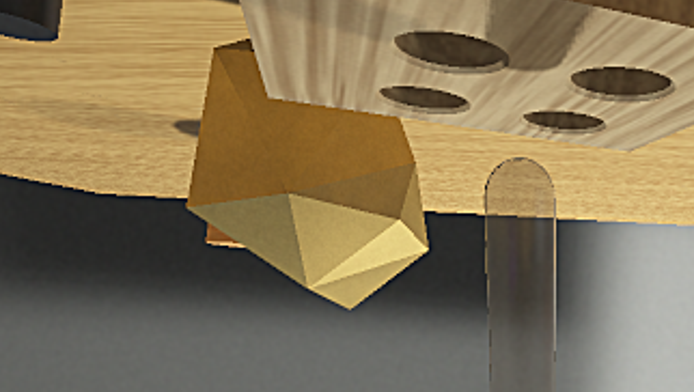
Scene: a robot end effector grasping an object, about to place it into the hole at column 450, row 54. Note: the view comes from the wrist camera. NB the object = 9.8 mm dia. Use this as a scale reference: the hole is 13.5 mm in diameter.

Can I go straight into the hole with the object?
Not yet. Swing the object's rear end 5° left, pivoting on its tip. Move the object 9 mm left and 3 mm closer to the camera. Then push it straight in.
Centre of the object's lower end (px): [519, 158]
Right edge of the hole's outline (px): [504, 60]
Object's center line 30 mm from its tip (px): [523, 382]
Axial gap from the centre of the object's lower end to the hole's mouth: 10 mm
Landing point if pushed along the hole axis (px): [524, 71]
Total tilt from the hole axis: 5°
